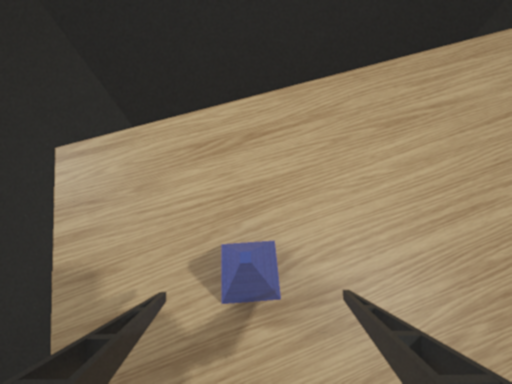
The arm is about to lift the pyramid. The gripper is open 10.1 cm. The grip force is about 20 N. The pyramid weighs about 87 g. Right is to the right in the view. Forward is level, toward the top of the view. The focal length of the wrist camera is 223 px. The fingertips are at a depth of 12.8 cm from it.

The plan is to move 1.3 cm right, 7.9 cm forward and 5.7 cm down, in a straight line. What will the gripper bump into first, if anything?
Nothing

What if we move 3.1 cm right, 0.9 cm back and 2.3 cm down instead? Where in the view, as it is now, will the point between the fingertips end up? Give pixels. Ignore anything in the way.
(302, 310)

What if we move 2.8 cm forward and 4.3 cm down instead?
(255, 257)

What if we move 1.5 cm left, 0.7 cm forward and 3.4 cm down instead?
(234, 285)

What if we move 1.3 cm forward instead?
(254, 270)

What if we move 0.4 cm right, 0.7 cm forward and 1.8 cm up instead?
(262, 281)

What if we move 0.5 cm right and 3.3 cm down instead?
(261, 295)

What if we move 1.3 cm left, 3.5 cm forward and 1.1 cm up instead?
(233, 230)

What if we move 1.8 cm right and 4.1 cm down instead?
(279, 295)
